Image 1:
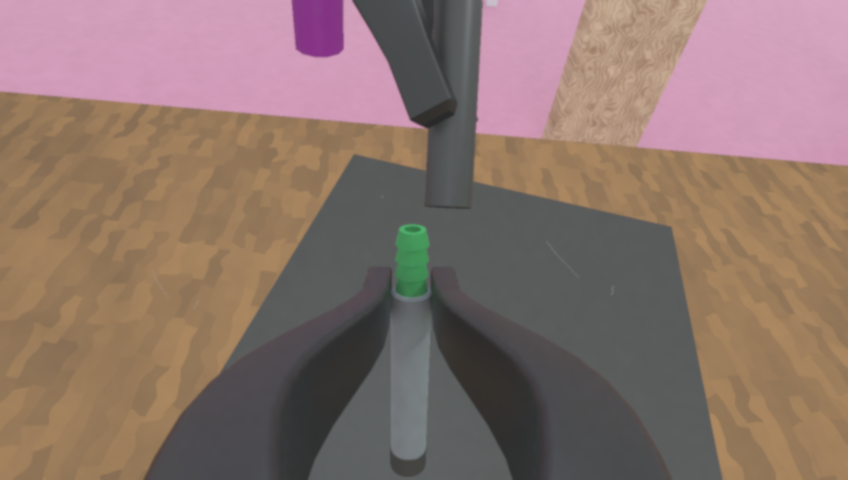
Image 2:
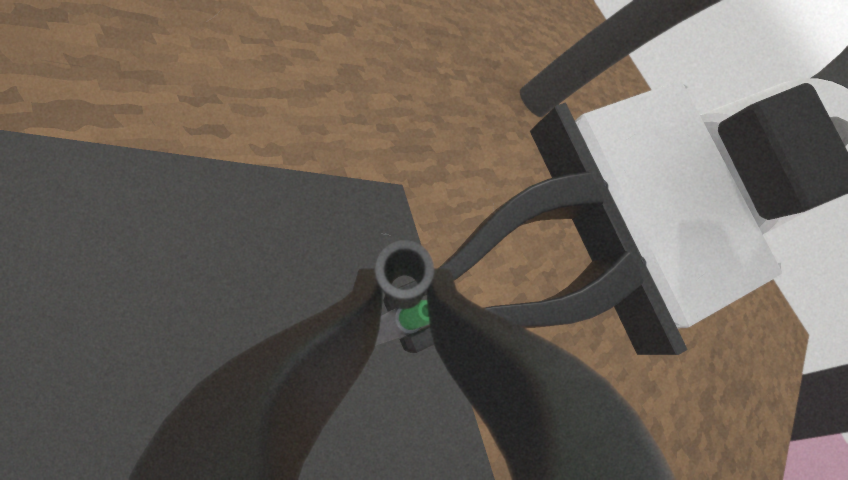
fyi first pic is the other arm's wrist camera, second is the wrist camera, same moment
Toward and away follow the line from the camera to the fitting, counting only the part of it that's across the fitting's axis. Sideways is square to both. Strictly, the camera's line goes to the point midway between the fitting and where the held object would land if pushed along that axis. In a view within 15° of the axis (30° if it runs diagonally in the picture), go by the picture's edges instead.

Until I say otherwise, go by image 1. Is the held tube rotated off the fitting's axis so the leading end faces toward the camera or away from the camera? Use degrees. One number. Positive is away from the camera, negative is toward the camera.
-20
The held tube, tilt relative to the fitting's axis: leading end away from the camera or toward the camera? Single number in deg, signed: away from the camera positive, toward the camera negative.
-20
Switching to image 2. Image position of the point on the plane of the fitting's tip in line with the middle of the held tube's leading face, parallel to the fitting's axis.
[400, 291]
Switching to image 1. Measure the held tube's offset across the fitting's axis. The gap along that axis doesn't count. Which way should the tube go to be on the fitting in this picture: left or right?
left
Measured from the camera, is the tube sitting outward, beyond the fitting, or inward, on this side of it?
Outward
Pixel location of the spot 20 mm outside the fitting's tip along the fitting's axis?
[414, 150]
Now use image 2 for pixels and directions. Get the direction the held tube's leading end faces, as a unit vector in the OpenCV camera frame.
[-0.04, 0.18, 0.98]
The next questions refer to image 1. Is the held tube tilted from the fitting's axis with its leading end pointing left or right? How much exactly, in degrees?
1 deg left
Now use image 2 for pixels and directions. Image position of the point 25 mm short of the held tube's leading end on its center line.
[404, 281]
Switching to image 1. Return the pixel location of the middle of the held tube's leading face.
[447, 207]
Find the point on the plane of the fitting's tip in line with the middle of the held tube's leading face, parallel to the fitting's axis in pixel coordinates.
[447, 221]
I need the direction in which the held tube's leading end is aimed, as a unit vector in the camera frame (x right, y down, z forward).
[-0.05, 1.00, 0.04]
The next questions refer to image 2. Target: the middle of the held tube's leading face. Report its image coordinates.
[404, 289]
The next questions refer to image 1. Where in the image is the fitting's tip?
[412, 229]
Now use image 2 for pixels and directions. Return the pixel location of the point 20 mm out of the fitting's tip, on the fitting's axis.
[452, 300]
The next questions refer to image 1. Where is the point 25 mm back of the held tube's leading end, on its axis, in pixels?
[452, 111]
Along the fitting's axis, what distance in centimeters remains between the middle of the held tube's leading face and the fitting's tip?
0.38 cm
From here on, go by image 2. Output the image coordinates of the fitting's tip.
[427, 310]
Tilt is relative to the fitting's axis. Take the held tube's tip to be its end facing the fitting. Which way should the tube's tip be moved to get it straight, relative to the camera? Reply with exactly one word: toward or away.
toward
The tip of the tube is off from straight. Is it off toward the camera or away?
away
